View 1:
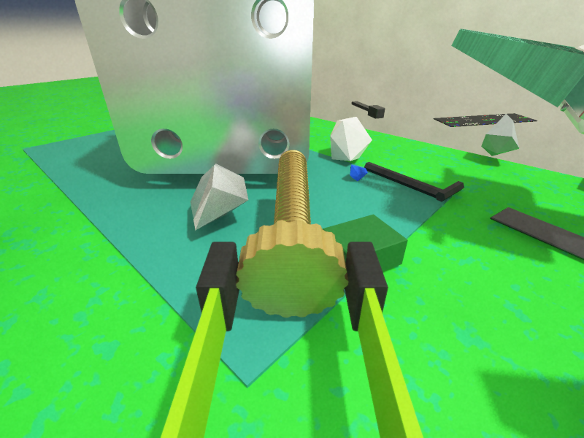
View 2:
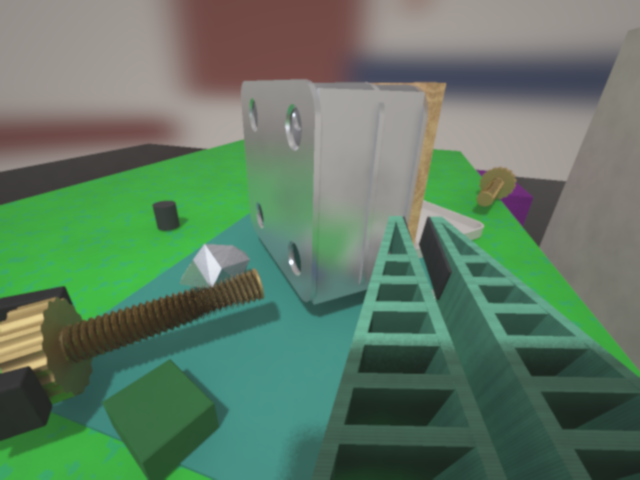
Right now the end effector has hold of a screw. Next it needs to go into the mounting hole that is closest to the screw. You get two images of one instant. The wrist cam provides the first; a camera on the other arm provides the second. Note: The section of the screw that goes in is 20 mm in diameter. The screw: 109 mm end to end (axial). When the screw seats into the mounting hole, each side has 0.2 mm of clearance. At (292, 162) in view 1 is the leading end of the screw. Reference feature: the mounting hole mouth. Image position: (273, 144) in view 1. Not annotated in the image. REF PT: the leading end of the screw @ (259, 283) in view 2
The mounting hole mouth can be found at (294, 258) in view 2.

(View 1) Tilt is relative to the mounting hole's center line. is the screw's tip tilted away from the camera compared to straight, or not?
no
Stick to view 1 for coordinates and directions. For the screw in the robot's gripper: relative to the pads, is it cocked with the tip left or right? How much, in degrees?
0°
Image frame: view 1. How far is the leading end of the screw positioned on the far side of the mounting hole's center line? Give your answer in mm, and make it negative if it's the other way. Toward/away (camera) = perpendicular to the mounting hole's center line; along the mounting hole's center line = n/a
2.2
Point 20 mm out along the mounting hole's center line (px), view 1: (272, 153)
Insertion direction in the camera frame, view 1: [0.00, -0.54, 0.84]
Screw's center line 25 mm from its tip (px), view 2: (216, 297)
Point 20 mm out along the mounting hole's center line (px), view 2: (265, 264)
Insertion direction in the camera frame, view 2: [0.90, -0.17, 0.41]
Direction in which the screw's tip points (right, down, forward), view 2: [0.90, -0.26, 0.36]
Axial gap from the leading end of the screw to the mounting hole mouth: 28.1 mm
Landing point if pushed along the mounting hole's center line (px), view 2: (302, 273)
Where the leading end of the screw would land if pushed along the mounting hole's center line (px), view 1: (292, 148)
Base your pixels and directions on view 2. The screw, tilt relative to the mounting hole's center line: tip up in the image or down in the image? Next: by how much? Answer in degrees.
5° up
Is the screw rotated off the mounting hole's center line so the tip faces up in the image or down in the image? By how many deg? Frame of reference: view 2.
5° up
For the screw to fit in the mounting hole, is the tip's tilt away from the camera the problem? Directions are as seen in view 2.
No
